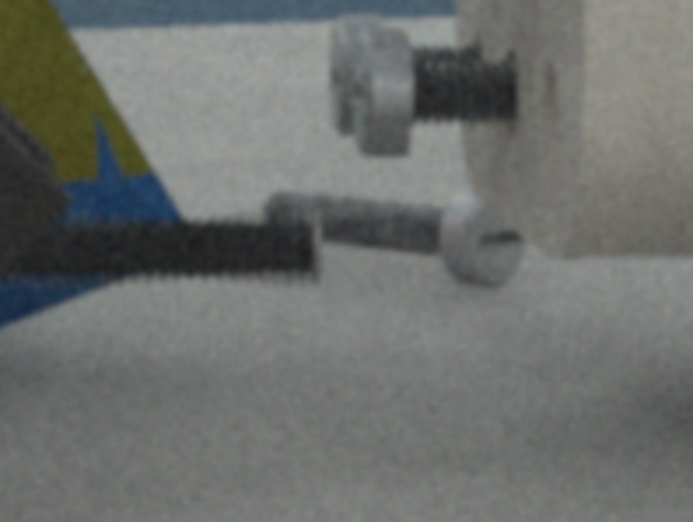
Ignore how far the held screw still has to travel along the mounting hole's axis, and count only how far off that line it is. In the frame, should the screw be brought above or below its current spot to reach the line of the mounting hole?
Above

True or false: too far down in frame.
True

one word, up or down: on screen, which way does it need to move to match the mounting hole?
up

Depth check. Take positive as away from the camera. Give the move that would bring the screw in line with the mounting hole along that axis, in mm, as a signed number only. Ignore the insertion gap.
+13.7

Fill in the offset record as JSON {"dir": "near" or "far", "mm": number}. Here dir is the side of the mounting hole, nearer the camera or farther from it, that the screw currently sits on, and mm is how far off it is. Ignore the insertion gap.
{"dir": "near", "mm": 13.7}
